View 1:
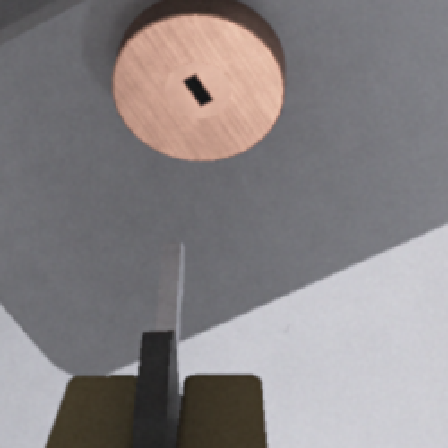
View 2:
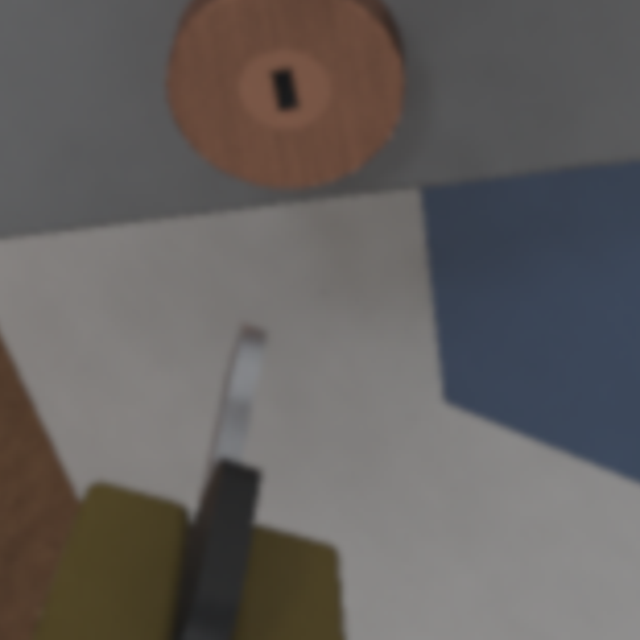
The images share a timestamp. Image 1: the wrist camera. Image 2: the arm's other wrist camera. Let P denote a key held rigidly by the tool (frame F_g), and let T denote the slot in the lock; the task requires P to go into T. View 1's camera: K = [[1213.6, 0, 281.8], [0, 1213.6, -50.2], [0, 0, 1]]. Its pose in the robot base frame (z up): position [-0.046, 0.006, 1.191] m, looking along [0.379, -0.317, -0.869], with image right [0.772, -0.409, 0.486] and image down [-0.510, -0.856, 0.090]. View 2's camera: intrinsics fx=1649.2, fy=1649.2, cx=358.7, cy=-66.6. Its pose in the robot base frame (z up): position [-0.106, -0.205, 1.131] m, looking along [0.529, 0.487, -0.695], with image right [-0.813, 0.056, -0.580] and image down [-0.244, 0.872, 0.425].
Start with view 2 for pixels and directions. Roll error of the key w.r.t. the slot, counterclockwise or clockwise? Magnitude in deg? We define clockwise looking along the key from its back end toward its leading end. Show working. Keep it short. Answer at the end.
Across its leading end, its midline runs from (239, 329) to (262, 336)
Matched to the slot, that would run from (239, 333) to (263, 332)
So it's rolled about 28° clockwise
So: clockwise, 28°
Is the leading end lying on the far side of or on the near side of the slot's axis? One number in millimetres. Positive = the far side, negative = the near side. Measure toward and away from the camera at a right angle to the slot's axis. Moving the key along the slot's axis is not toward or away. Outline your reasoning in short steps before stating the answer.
View 2: leading end at (251, 332), slot at (285, 89)
View 1: leading end at (174, 248), slot at (198, 90)
Let g be the gap along the axis, d the offset away from view 2's camera, and s the offset to the right in view 2
s ≈ -0.8 mm
In view 2 it looks 26.3 mm out along the axis: 0.51 g + 0.86 d = 26.3
In view 1 it looks 23.3 mm out along the axis: 0.53 g - 0.78 d + 0.33 s = 23.3
Solving: g = 47.8 mm, d = 2.3 mm
So: 2.3
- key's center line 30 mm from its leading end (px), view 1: (163, 398)
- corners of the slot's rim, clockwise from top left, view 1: (181, 80), (195, 73), (214, 100), (200, 106)
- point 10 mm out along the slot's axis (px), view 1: (193, 120)
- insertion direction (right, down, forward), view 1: [0.01, -0.43, 0.90]
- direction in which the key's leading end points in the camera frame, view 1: [-0.04, -0.40, 0.92]
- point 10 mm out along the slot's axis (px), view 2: (280, 129)
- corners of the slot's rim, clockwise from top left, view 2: (269, 70), (291, 67), (300, 109), (278, 111)
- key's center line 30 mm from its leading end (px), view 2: (207, 546)
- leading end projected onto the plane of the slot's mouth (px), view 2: (277, 103)
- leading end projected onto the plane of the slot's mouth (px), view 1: (199, 79)
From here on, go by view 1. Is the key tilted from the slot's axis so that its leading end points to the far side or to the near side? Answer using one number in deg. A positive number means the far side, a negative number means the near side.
2
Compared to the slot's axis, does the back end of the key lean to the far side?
no
